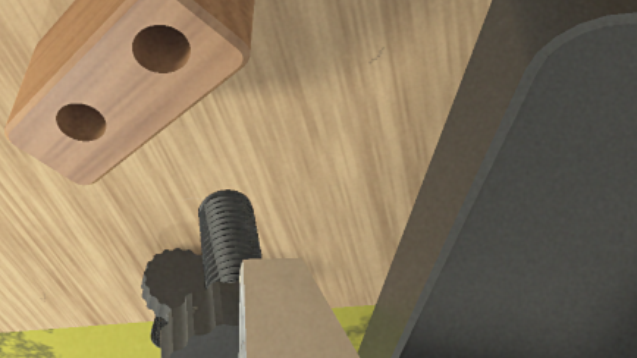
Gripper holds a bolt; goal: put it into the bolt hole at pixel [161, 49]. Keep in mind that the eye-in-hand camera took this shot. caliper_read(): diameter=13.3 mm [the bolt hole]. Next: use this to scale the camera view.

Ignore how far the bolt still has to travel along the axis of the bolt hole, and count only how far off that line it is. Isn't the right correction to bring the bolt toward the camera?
Yes
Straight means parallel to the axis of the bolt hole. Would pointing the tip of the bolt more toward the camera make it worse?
No
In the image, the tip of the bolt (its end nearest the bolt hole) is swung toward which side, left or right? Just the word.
left
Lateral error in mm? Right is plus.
19.1 mm
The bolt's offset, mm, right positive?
19.1 mm
